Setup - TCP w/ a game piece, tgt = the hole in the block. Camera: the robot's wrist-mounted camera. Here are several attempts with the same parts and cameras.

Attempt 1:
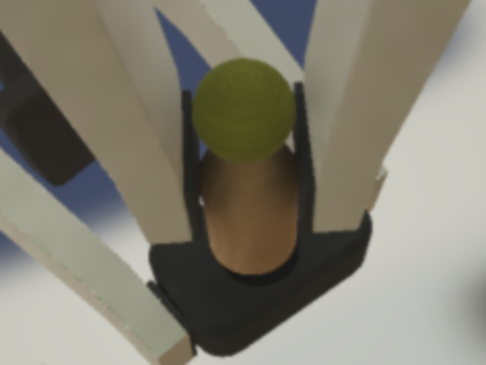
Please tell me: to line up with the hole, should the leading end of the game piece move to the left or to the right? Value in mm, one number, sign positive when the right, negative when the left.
1

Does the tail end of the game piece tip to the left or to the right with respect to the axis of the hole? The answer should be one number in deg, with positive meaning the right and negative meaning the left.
-0.9

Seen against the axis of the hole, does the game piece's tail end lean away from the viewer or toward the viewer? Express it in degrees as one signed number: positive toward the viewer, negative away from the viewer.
-0.3

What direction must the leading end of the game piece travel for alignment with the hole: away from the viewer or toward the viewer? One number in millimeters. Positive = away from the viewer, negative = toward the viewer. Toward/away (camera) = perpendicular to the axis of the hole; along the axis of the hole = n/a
2

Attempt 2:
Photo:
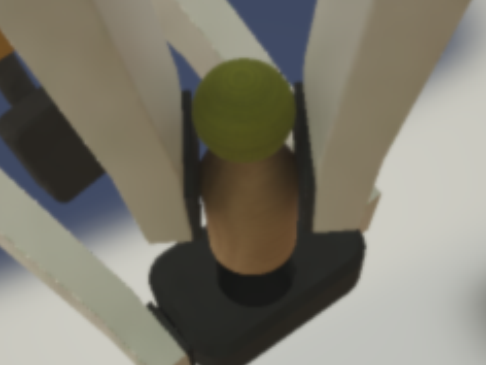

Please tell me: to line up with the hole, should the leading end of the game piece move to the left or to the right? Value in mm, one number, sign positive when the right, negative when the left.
0

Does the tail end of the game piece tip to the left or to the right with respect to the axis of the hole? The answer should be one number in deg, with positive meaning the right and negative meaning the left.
0.0

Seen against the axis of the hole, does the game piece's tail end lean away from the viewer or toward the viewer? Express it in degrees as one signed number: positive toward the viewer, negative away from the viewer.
0.0

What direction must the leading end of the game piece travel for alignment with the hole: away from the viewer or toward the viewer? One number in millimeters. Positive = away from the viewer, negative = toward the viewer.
0

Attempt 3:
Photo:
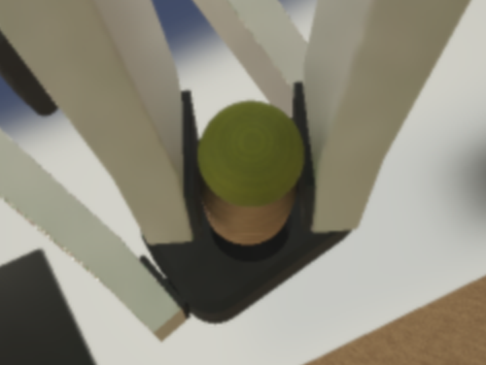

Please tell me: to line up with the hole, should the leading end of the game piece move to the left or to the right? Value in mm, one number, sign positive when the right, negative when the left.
1

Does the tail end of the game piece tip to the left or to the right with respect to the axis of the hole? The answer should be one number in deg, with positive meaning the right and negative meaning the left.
1.3

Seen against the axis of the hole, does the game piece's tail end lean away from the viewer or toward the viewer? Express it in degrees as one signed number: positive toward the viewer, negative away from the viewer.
9.9

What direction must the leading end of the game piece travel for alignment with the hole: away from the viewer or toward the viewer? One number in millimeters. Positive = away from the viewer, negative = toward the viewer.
-2

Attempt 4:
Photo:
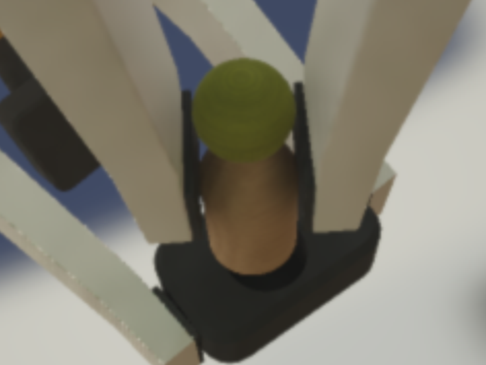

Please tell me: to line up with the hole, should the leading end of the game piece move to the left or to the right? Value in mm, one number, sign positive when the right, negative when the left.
3

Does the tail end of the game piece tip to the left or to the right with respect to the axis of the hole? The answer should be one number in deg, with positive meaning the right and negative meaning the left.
0.0

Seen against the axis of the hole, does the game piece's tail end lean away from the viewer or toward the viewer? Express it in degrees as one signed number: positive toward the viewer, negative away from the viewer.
0.0

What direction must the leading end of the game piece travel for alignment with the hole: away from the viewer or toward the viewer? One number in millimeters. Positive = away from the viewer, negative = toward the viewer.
0

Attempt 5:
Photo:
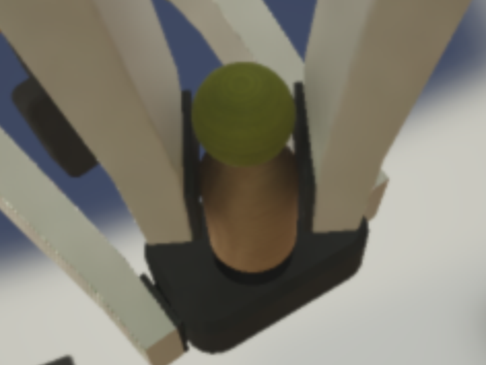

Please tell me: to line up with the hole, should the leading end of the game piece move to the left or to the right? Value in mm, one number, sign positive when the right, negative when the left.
0

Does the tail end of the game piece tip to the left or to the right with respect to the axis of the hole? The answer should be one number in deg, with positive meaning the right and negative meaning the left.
-0.2

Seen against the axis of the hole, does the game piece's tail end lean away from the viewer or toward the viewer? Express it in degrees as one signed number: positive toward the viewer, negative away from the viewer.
2.0

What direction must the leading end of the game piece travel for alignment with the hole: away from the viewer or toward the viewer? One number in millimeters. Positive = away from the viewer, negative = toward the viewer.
2

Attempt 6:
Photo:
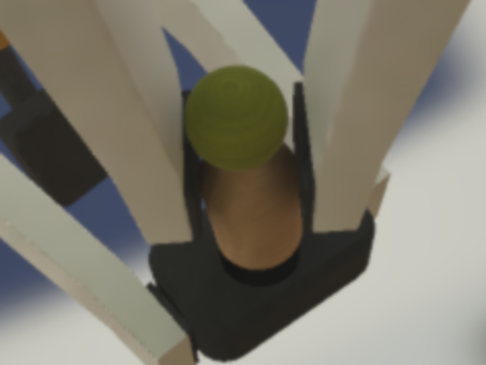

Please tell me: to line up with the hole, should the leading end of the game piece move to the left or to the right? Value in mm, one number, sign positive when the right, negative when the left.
0

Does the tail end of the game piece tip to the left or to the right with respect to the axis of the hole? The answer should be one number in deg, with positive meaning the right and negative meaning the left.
-3.4

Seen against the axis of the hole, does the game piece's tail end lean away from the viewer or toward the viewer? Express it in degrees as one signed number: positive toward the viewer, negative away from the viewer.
6.9

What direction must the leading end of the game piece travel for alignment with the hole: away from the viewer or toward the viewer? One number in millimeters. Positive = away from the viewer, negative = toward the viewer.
0

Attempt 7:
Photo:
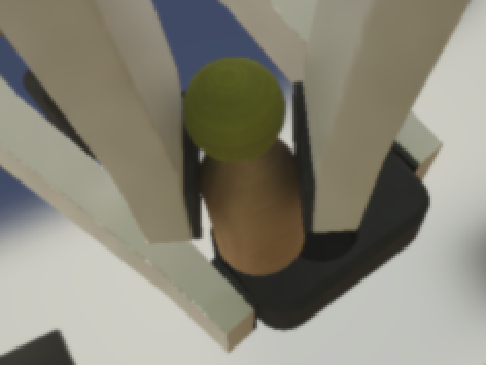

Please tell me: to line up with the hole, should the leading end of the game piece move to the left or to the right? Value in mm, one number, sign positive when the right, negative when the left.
14

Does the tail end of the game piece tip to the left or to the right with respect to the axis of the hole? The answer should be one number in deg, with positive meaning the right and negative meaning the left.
-4.9

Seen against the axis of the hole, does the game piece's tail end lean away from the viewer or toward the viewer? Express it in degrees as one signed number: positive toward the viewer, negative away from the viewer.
-4.0

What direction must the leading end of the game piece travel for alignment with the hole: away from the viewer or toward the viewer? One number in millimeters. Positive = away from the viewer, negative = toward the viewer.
10

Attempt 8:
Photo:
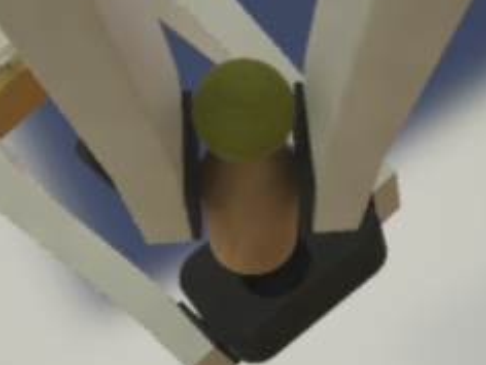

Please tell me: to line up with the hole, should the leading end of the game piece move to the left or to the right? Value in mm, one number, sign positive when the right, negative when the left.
-2

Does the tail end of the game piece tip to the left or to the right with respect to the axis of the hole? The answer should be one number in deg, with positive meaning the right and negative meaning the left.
14.0

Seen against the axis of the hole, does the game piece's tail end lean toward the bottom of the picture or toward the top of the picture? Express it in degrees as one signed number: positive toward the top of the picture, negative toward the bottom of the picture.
1.1

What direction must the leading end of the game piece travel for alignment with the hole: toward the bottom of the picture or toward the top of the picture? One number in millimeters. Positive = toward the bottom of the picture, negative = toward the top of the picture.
-5
